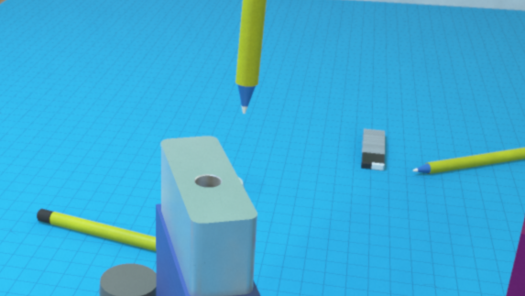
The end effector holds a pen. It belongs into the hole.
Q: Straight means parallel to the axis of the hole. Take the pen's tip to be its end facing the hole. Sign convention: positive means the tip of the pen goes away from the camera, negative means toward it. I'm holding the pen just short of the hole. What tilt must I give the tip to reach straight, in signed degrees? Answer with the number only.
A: 2

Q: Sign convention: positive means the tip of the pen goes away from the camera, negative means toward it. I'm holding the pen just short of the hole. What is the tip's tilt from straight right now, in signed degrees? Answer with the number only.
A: -2

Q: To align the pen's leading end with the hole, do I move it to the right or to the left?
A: left

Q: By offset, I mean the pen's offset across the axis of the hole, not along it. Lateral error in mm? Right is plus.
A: 12.7 mm

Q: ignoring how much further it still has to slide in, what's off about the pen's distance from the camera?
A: it's too far

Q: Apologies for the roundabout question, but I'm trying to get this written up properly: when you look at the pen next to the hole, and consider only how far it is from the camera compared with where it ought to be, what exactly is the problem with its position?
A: It's too far from the camera

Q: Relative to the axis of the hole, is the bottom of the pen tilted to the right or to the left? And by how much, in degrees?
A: left, 2°
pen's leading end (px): (244, 113)
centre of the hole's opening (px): (208, 180)
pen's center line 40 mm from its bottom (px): (253, 9)
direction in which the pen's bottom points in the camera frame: [-0.04, 0.90, 0.43]
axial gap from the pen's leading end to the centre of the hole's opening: 26.9 mm
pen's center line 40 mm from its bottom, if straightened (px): (249, 10)
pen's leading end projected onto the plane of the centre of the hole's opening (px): (241, 175)
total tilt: 3°
